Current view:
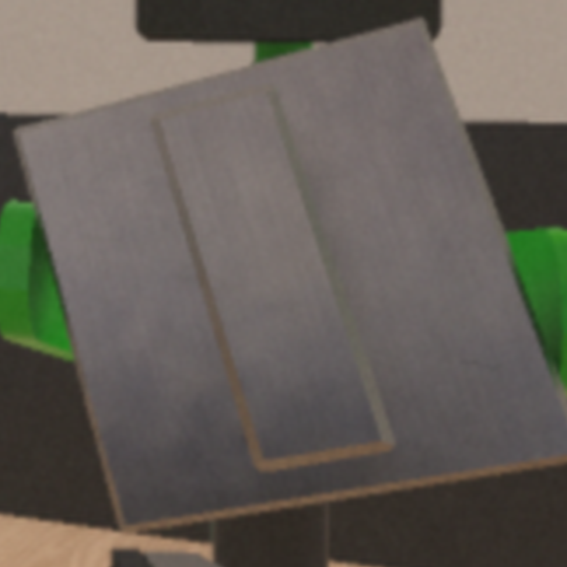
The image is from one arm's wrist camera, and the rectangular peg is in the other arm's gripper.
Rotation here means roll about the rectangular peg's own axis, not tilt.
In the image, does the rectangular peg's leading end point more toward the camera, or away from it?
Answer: toward
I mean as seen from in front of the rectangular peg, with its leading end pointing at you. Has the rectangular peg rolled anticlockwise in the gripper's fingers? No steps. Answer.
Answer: yes
